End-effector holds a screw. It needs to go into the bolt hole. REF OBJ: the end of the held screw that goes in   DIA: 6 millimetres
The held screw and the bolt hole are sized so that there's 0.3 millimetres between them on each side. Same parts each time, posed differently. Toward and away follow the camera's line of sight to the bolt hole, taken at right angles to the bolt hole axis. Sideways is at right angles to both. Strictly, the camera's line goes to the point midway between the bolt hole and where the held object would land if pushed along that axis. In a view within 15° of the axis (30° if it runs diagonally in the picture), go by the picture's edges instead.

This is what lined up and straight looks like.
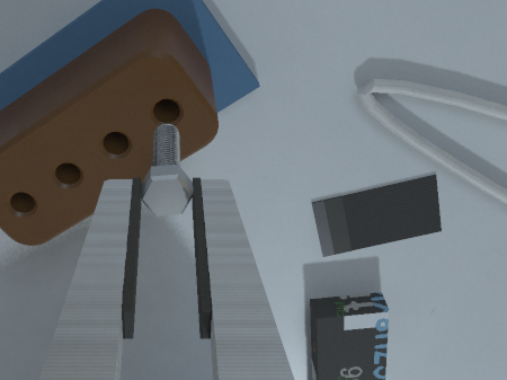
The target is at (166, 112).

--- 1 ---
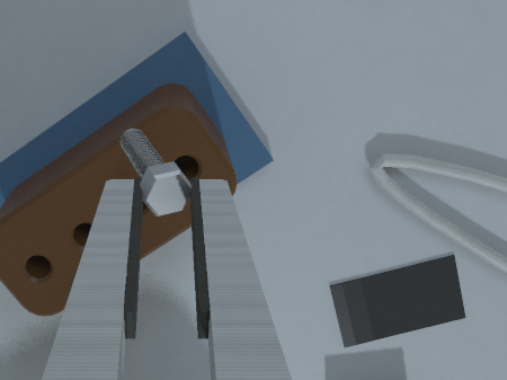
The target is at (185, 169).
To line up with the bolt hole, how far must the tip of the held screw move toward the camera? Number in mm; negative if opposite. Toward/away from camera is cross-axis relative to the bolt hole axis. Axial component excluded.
-9.9
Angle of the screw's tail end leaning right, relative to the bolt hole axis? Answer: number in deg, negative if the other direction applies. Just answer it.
19
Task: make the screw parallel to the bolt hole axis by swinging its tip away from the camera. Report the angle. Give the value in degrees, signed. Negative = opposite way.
10
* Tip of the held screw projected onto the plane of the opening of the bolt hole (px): (134, 128)

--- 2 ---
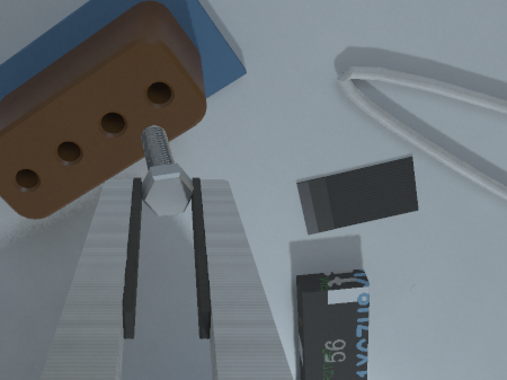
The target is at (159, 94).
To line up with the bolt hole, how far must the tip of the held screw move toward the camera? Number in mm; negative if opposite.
-1.8
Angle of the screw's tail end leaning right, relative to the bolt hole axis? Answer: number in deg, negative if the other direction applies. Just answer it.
8
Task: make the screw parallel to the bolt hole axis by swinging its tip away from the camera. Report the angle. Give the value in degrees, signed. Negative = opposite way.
-2
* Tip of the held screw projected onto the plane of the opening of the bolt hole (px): (155, 88)

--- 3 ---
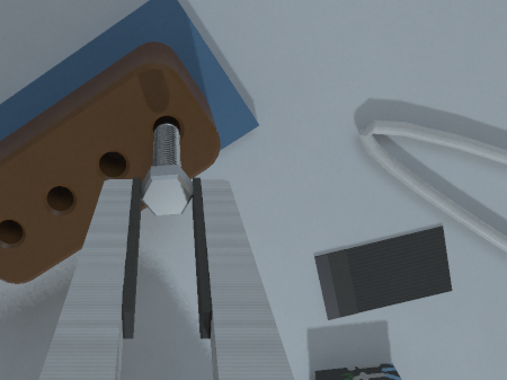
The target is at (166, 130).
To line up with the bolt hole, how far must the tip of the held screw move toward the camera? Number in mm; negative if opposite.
-0.1
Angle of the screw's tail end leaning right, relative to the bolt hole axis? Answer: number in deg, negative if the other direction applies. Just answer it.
-2
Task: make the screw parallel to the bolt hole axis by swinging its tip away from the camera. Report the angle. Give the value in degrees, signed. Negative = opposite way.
12
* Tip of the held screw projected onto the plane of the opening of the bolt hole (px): (166, 129)

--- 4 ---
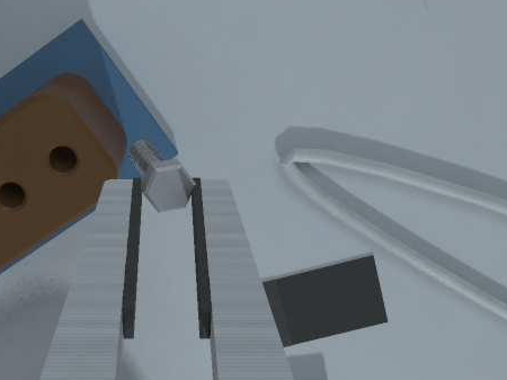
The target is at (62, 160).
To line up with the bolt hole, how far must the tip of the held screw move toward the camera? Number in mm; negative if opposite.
-9.4
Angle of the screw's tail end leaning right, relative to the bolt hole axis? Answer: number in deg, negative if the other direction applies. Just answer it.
15
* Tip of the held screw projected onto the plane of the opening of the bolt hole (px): (141, 149)

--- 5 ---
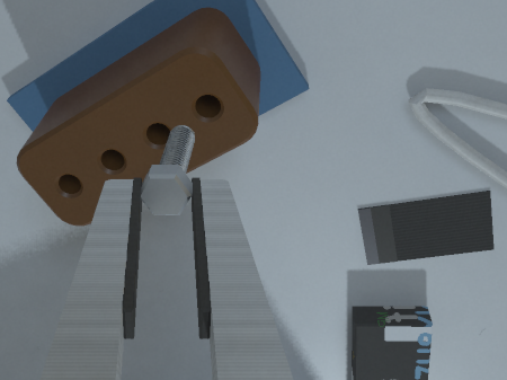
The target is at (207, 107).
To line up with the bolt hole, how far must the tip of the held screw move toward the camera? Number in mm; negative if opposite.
-0.5
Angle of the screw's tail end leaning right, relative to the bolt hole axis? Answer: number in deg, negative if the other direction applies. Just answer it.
-1
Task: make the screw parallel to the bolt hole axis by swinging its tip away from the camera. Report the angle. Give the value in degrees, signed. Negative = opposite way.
-1
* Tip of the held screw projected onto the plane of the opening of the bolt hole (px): (191, 102)

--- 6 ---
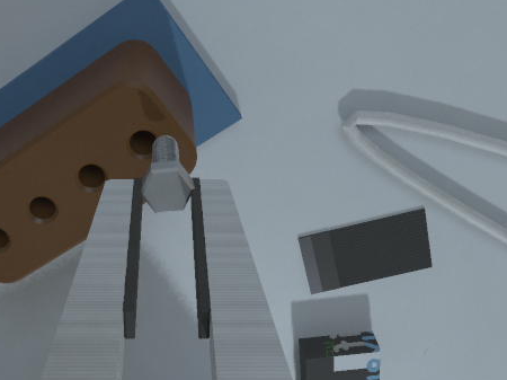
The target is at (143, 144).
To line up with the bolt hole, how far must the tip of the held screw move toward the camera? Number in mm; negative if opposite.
-1.2
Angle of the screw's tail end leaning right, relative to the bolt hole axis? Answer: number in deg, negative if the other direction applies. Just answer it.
0
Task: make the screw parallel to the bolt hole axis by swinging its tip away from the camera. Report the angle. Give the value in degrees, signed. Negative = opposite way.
-6
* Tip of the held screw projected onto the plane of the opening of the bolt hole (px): (165, 140)

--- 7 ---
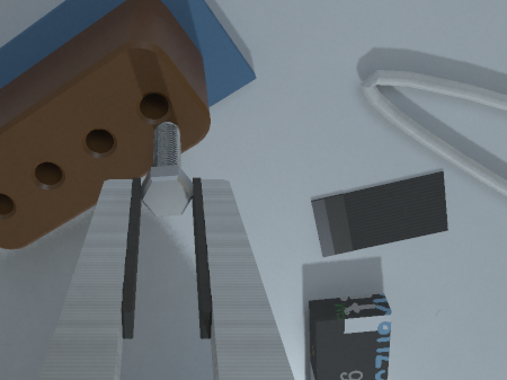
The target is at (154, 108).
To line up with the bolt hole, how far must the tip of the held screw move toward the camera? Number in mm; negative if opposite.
5.8
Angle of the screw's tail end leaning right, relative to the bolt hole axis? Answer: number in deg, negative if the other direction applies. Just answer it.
0
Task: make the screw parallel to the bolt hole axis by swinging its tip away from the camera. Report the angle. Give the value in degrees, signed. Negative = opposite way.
0
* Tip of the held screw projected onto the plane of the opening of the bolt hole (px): (167, 131)
